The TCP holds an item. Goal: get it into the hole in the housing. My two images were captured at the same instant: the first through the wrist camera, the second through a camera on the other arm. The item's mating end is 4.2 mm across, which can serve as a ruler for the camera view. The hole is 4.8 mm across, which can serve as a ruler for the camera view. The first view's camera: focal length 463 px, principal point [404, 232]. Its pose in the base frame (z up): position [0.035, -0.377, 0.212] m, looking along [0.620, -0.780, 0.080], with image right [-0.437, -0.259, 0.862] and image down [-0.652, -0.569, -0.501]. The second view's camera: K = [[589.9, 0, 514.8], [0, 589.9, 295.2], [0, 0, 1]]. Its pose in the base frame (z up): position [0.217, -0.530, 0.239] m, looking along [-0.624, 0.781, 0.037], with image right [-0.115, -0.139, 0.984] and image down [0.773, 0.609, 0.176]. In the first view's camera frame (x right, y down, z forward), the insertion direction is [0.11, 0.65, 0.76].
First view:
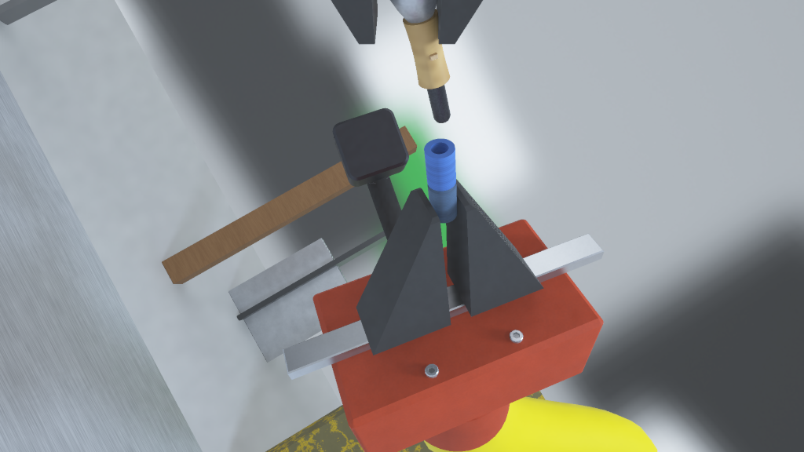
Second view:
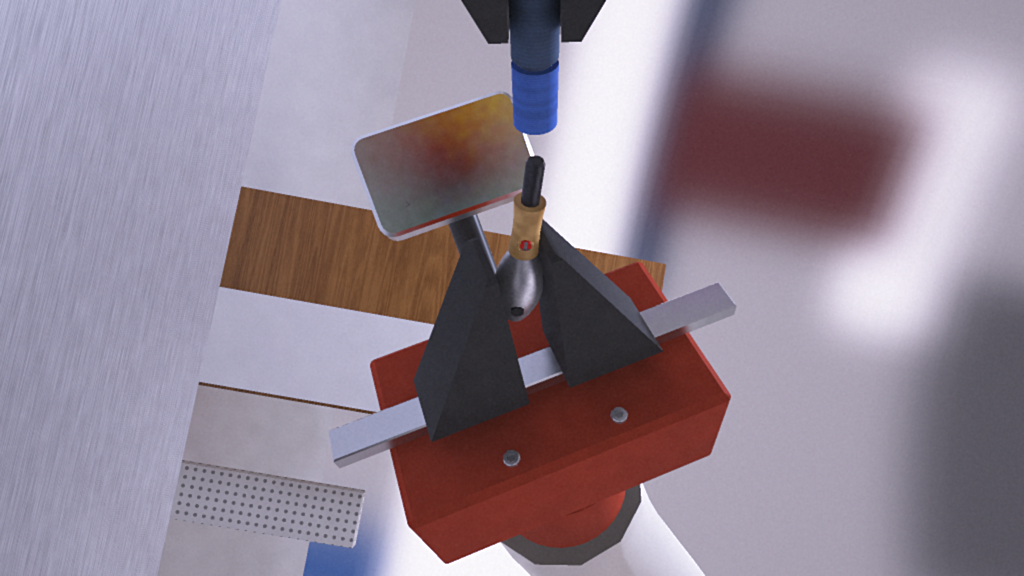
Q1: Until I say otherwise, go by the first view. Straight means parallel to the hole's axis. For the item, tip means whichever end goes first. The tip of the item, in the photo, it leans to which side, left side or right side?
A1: right

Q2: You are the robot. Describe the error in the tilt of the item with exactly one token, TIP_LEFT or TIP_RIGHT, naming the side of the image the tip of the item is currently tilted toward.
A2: TIP_RIGHT

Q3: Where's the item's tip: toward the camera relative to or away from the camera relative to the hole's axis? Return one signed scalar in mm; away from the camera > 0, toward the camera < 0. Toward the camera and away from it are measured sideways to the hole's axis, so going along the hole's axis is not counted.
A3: -3

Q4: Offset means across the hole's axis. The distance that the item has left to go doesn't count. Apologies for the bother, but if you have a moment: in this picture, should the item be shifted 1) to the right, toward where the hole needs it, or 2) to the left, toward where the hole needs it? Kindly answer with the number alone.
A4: 2

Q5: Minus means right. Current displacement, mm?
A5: -1 mm
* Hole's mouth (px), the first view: [439, 148]
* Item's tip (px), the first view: [442, 119]
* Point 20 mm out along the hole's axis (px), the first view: [435, 81]
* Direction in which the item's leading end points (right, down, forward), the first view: [0.24, 0.64, 0.73]
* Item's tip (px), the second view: [536, 159]
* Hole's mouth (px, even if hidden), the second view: [535, 121]
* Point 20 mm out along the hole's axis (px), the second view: [535, 201]
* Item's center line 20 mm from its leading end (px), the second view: [525, 232]
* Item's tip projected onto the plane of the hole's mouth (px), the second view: [535, 112]
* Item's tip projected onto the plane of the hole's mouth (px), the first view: [444, 155]
